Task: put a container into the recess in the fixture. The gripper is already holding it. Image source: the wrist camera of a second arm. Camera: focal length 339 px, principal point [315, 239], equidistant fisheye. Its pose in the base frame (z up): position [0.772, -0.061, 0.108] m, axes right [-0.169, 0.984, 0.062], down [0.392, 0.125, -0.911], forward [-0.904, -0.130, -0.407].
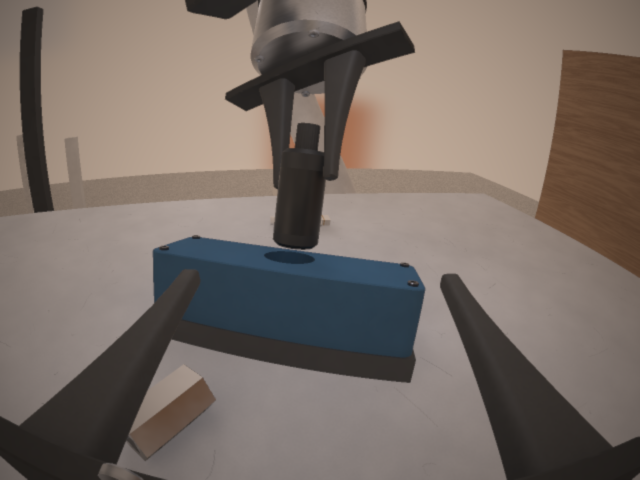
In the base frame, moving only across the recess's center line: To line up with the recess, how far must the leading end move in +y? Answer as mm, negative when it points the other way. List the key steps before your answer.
Move right ≈ -2.0 mm, along [-0.19, 0.98, -0.05]
Move away from the camera ≈ 1.0 mm, along [-0.95, -0.20, -0.24]
y: -2.0 × 0.98 + 1.0 × -0.2 = -2.2 mm
=> -2.2
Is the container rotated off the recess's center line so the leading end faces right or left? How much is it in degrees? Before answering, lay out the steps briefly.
Leading end at [294, 245]
50 mm back along its center line: [307, 138]
If it were straight, that would be at [305, 137]
The difference has a component of 2.0 px right
At about 2.2 px/mm, that's 2.0 / 2.2 = 0.9 mm
Its back end leans asin(0.9 / 50) = 1° that way, so its leading end points left
=> 1 degree left
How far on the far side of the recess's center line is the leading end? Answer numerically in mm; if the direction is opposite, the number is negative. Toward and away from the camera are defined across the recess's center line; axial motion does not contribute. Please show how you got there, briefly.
Leading end at [294, 245], recess at [289, 257]
Gap along the axis ≈ 6.1 mm
Pushed straight in, it lands at [293, 258]
Its miss has a component of 0.5 px towards the camera
Scale that way ≈ 0.5 px/mm
Offset = 0.5 / 0.5 = 1.0 mm
=> -1.0
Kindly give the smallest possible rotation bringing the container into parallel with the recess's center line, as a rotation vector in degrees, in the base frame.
[1, 0, 0]
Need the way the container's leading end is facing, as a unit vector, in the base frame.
[0.24, -0.02, -0.97]
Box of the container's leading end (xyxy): [276, 241, 313, 249]
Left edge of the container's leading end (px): [276, 243]
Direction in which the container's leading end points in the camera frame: [-0.12, 0.98, 0.18]
